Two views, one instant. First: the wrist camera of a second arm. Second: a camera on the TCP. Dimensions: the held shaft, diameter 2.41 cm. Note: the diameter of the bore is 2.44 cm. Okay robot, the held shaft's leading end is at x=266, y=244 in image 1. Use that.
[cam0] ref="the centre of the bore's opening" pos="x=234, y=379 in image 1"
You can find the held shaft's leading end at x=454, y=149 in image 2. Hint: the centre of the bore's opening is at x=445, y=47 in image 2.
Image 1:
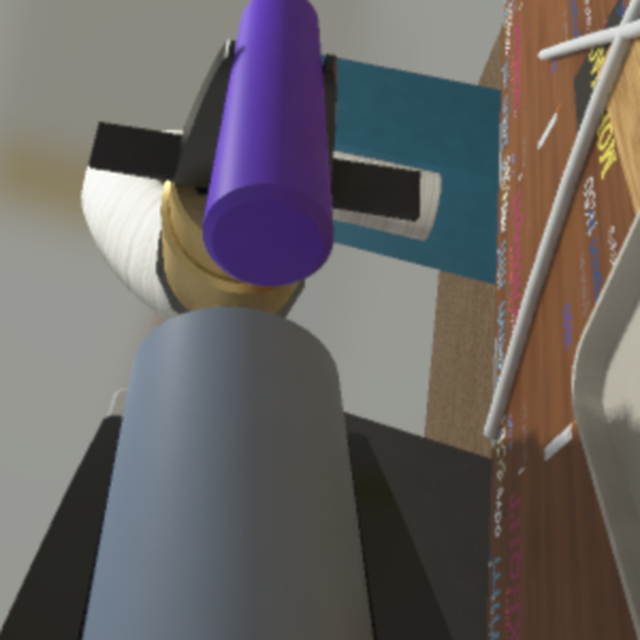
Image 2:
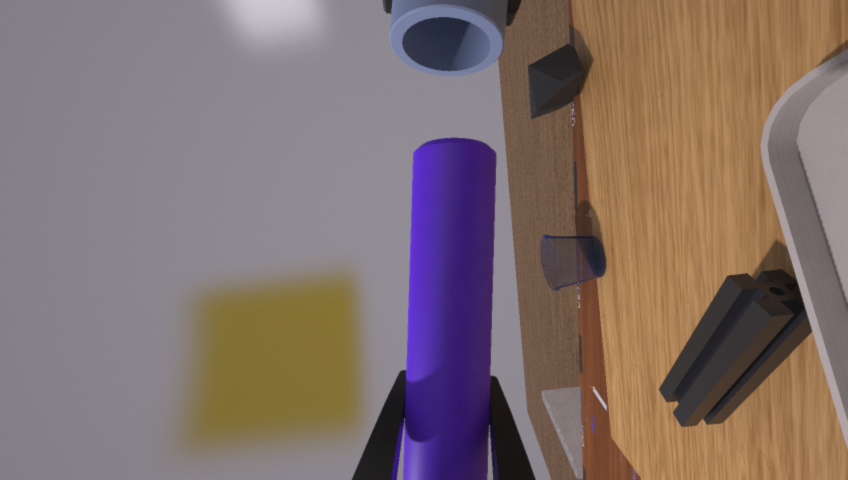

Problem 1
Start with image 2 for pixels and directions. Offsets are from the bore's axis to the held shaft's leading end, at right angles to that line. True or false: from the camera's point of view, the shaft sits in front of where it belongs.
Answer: False
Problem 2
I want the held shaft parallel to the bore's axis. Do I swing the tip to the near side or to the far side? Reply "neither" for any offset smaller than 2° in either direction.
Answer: neither
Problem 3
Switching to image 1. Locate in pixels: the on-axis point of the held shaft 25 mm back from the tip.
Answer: x=271, y=168
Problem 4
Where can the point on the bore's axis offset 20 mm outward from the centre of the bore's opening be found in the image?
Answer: x=236, y=287
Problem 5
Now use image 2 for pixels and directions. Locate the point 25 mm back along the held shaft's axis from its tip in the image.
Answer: x=452, y=234
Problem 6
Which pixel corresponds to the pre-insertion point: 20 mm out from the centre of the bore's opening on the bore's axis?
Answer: x=439, y=119
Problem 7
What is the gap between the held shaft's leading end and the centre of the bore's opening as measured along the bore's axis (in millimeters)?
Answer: 26
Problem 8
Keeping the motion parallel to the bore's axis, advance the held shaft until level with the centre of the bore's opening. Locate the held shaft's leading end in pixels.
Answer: x=462, y=59
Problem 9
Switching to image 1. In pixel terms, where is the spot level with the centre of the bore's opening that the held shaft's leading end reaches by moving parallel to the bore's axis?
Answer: x=269, y=360
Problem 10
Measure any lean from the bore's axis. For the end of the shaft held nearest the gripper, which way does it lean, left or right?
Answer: right
